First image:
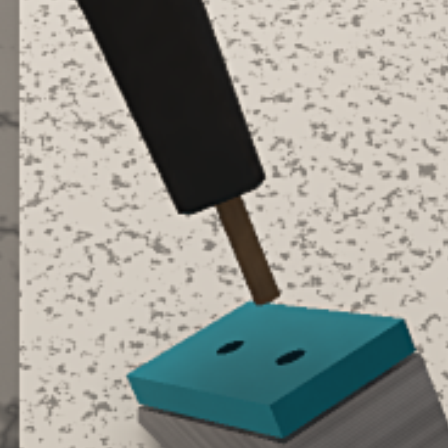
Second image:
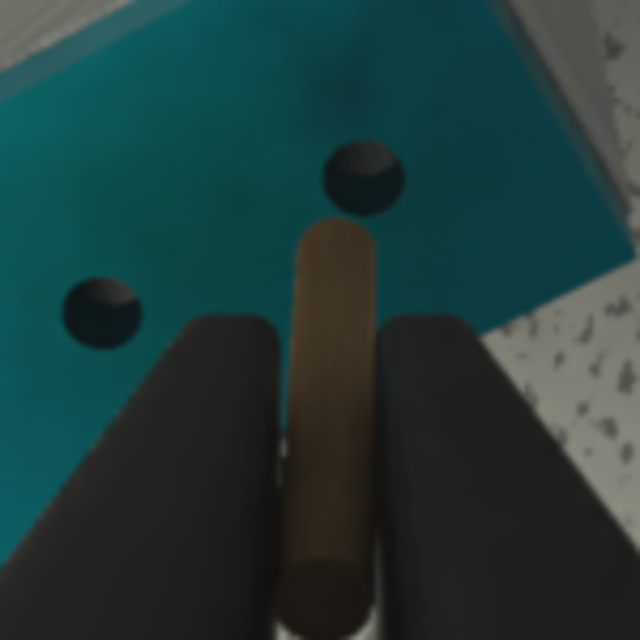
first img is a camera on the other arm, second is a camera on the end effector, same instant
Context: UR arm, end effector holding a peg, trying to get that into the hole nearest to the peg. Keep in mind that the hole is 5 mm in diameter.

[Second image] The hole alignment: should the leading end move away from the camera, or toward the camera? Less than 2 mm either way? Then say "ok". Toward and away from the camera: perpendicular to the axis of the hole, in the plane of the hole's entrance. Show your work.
The second image: leading end at (336, 253), hole at (363, 178)
The first image: leading end at (267, 299), hole at (290, 357)
Let g be the gap along the axis, d the offset away from the second image's camera, and s the offset to the right in the second image
s ≈ -1.5 mm
In the second image it looks 4.1 mm out along the axis: 0.43 g + 0.9 d + 0.01 s = 4.1
In the first image it looks 9.8 mm out along the axis: 0.94 g + 0.01 d - 0.33 s = 9.8
Solving: g = 9.9 mm, d = -0.2 mm
Answer: ok
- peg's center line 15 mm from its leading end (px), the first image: (232, 212)
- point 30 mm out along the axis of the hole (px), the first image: (220, 184)
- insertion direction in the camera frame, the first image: [0.36, 0.87, 0.34]
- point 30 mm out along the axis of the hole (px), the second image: (366, 452)
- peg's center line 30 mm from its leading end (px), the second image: (324, 573)
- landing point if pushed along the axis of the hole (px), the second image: (337, 177)
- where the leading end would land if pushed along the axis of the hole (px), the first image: (289, 353)
